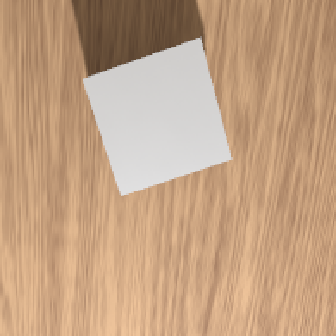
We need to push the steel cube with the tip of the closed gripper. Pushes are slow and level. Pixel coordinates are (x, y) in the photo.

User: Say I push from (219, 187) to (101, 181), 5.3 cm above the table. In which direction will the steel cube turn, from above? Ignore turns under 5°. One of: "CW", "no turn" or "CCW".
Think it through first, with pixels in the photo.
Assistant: In the photo, it goes mostly left.
The center of mass is at (155, 120).
The push's line passes below the center of mass.
Pushing left, below the center of mass, turns it clockwise.
Answer: CW
